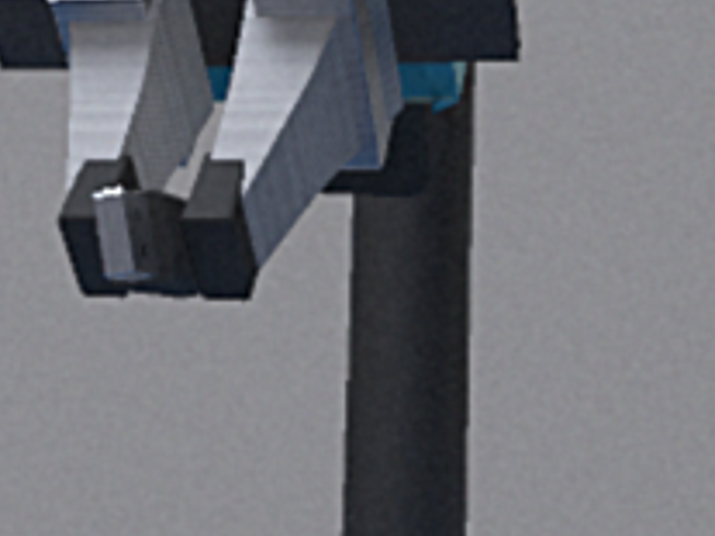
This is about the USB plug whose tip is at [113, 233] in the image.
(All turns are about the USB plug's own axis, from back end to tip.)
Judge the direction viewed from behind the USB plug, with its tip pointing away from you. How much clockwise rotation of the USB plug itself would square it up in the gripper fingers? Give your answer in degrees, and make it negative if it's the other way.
-12
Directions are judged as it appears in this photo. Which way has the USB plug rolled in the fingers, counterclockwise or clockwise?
counterclockwise
